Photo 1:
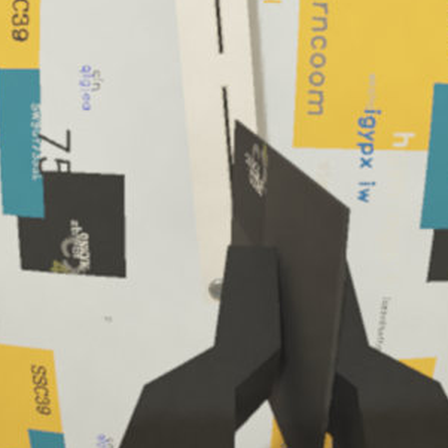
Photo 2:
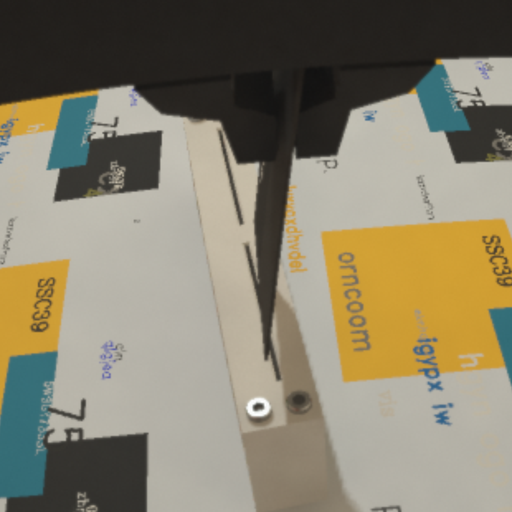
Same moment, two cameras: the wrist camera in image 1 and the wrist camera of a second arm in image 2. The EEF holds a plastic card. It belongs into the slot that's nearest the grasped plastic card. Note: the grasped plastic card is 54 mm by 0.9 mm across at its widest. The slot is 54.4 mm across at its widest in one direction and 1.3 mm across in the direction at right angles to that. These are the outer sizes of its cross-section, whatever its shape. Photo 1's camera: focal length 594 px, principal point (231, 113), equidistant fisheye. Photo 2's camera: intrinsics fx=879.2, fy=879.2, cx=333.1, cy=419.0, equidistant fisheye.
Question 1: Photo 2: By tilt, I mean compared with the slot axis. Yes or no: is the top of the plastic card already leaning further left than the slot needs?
no

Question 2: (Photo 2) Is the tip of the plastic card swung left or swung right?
It's swung left.

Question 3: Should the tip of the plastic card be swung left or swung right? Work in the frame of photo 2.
It should be swung right.

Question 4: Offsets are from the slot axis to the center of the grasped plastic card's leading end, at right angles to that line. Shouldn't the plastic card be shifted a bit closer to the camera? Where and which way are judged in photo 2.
No

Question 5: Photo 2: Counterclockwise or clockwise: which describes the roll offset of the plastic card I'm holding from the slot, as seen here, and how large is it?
Clockwise, 6°.

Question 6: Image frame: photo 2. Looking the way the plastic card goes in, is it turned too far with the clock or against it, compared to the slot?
With it

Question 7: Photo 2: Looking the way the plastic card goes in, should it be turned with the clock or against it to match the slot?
Against it
